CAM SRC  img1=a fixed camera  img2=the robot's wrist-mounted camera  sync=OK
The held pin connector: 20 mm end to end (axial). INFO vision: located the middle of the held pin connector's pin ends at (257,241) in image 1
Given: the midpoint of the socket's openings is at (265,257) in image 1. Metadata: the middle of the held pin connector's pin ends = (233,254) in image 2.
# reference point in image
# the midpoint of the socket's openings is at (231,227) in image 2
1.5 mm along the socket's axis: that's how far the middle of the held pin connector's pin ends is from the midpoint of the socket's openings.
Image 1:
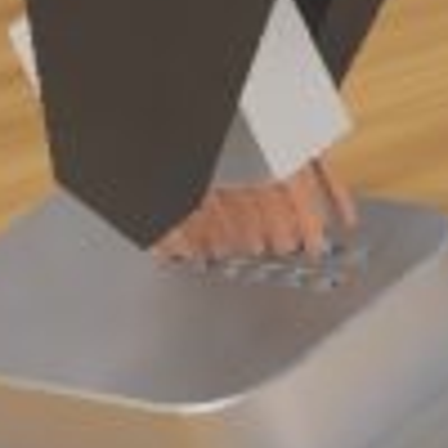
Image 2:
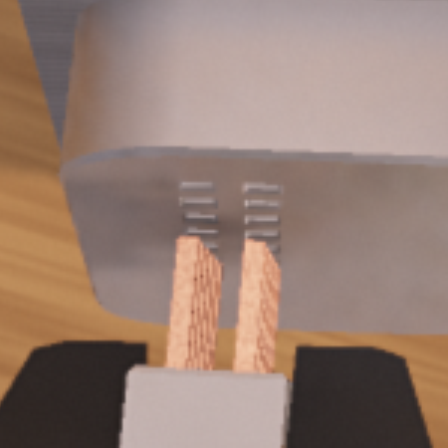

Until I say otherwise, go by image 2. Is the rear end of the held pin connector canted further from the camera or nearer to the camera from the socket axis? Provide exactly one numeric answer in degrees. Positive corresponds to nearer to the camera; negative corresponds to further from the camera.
-8

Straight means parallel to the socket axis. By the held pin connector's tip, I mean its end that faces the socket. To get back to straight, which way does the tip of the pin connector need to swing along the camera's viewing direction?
Away from the camera

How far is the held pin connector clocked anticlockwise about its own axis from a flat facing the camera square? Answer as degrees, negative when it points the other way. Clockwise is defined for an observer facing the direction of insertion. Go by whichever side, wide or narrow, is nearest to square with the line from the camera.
4

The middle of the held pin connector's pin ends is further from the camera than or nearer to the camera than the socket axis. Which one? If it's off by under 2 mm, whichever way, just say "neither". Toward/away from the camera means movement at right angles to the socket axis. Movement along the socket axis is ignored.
neither
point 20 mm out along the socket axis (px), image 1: (167,17)
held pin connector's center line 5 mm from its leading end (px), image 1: (228,180)
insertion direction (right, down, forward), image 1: [0.36, 0.87, 0.33]
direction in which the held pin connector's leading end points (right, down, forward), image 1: [0.42, 0.88, 0.21]
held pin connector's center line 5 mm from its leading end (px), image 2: (224,351)
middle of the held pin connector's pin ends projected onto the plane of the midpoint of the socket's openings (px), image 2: (235,226)
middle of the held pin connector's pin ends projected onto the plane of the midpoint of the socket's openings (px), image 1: (264,259)

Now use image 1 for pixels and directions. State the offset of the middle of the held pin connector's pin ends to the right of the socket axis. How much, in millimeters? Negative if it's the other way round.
-0.1

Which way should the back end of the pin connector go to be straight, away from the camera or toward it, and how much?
Toward the camera, 7 degrees.

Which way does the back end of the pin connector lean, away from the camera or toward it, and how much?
Away from the camera, 7 degrees.
